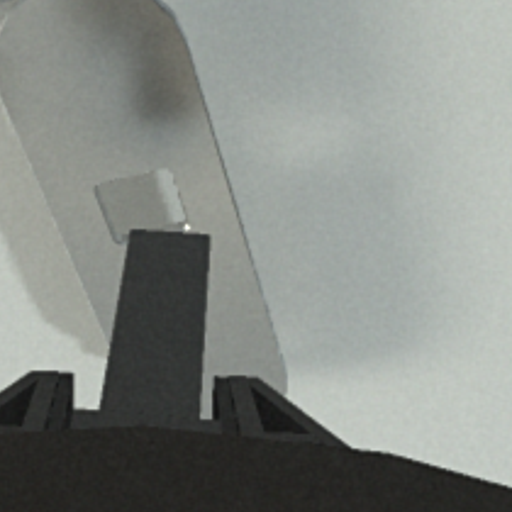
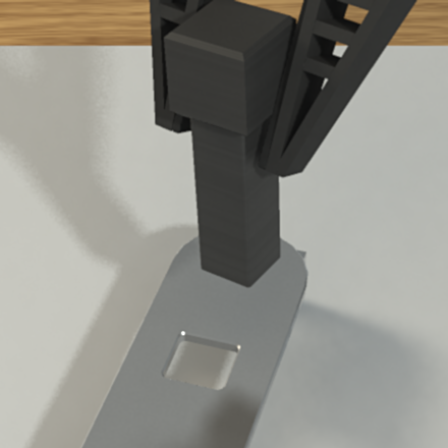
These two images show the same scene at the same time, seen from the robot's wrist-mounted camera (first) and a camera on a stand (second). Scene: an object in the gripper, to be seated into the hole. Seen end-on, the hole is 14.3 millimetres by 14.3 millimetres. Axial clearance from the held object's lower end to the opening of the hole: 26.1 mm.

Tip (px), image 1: [168, 263]
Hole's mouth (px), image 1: [142, 207]
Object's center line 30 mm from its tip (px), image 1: [153, 402]
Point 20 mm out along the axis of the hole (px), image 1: [140, 279]
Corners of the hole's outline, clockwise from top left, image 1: [93, 186], [168, 169], [189, 228], [116, 244]
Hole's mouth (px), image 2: [201, 360]
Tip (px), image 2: [240, 262]
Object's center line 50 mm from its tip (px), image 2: [231, 59]
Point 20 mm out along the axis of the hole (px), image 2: [200, 297]
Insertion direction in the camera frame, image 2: [0.02, 0.72, 0.70]
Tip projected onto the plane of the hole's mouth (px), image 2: [239, 345]
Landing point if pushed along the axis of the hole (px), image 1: [168, 169]

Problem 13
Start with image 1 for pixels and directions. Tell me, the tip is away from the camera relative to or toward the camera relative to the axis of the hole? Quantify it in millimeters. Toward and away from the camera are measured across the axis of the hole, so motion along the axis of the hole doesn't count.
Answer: Toward, 9 mm

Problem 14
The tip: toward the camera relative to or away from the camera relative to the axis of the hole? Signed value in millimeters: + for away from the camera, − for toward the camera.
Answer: -9

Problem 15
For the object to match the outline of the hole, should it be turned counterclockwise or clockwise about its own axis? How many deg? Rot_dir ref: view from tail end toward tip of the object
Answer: Counterclockwise, 17°

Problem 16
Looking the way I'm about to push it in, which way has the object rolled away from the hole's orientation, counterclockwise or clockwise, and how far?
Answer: Clockwise, 17°.

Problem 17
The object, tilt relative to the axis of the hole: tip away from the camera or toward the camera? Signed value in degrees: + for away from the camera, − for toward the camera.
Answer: 2

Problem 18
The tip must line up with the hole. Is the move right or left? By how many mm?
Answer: Left, 5 mm

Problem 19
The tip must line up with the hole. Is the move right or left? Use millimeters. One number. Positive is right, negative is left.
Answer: -5

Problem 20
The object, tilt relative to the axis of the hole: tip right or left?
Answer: Right

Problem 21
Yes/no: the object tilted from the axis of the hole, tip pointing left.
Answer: No

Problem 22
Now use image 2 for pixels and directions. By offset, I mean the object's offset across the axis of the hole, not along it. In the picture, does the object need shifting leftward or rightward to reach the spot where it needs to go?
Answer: It needs shifting leftward.

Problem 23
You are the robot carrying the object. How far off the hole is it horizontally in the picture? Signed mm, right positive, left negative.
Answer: +9 mm
